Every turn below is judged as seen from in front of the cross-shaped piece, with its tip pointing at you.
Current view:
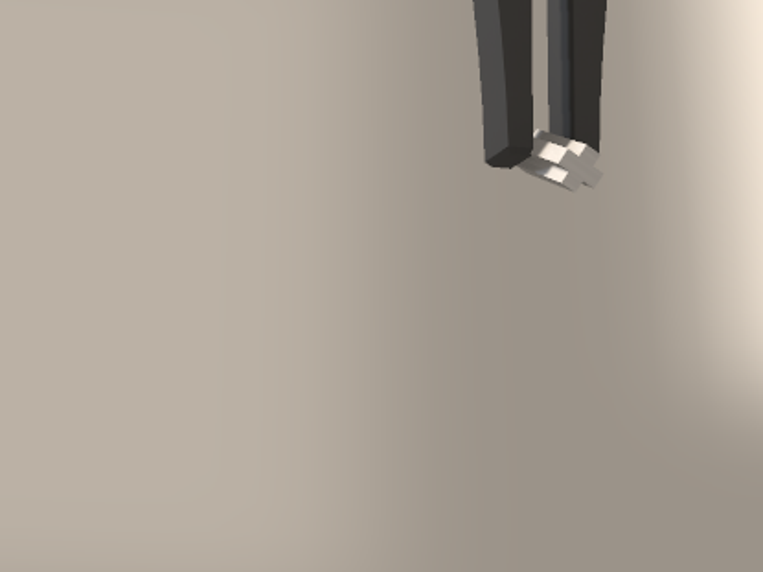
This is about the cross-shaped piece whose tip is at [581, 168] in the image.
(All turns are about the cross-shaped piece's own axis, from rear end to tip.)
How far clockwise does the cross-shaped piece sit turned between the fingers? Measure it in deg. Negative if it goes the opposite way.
28

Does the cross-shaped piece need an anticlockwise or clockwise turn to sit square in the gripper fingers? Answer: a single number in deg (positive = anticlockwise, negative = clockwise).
28
